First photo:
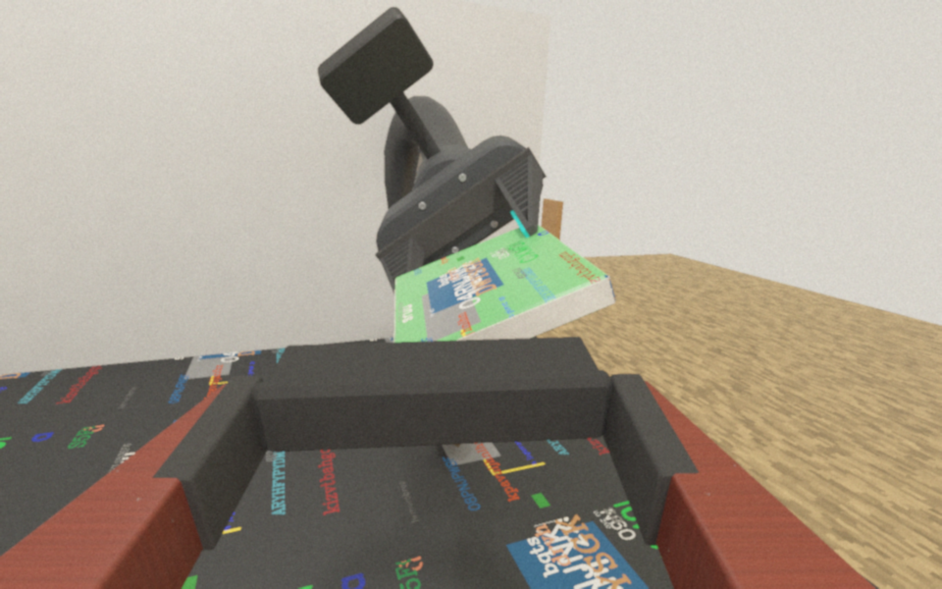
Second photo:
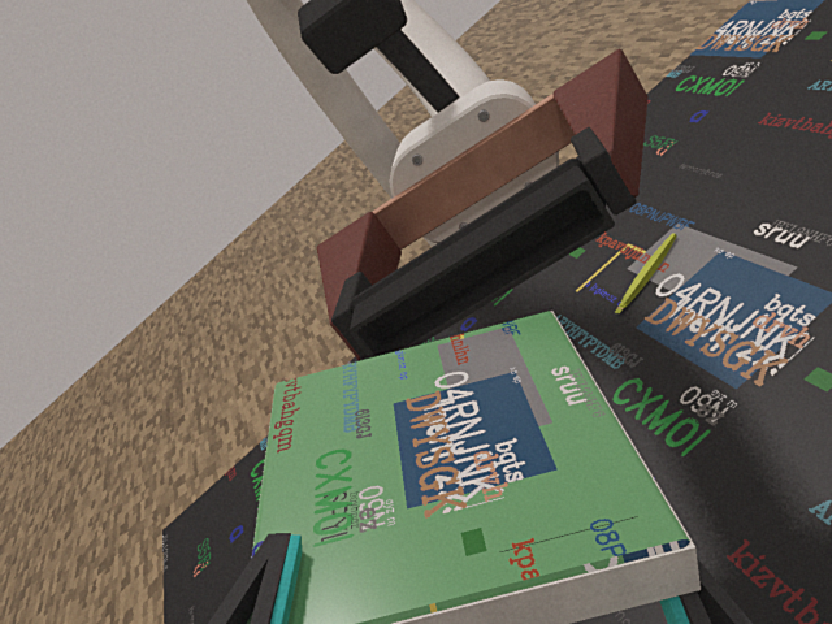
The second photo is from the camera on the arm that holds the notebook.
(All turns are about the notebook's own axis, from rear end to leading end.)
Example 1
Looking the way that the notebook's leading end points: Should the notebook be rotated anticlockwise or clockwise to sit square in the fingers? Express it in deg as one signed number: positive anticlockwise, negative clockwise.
-14

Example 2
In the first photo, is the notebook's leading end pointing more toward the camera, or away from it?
toward

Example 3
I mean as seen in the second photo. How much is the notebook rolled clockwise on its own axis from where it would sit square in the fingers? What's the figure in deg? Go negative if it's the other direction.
-14
